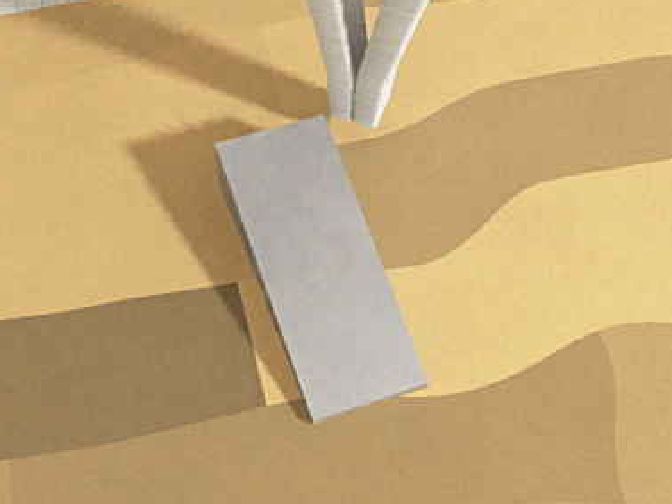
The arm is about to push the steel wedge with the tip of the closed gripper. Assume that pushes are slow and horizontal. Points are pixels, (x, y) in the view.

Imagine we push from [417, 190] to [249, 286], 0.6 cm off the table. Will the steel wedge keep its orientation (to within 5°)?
No
